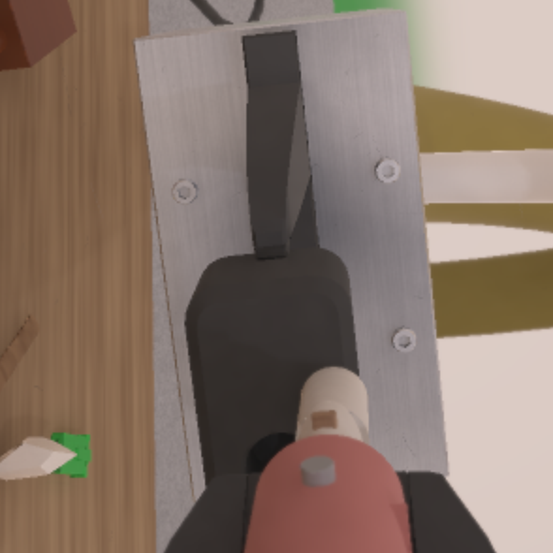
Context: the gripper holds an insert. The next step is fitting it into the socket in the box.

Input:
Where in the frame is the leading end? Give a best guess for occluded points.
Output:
(334, 397)
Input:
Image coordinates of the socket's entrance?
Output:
(282, 469)
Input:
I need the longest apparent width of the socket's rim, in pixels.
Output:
75
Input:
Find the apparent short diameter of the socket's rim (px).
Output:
70
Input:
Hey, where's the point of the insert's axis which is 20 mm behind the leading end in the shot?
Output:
(330, 473)
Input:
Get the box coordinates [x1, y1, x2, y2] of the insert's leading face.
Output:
[302, 367, 365, 427]
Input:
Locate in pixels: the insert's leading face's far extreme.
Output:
(333, 427)
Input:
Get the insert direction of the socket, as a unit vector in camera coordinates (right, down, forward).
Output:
[-0.01, -0.14, 0.99]
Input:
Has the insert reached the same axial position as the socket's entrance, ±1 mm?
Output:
yes
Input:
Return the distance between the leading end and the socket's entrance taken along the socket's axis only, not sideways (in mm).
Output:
0
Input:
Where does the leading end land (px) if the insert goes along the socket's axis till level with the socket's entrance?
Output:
(334, 396)
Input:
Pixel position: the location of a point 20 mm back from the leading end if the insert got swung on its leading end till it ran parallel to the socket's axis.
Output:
(336, 472)
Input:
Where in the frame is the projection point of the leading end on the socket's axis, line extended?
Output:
(282, 470)
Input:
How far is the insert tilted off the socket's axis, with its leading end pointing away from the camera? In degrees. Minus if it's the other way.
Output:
0
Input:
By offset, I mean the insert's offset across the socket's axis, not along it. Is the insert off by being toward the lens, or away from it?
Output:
Toward the lens, 10 mm.
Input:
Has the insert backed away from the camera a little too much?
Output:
No
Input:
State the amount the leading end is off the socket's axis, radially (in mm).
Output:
12
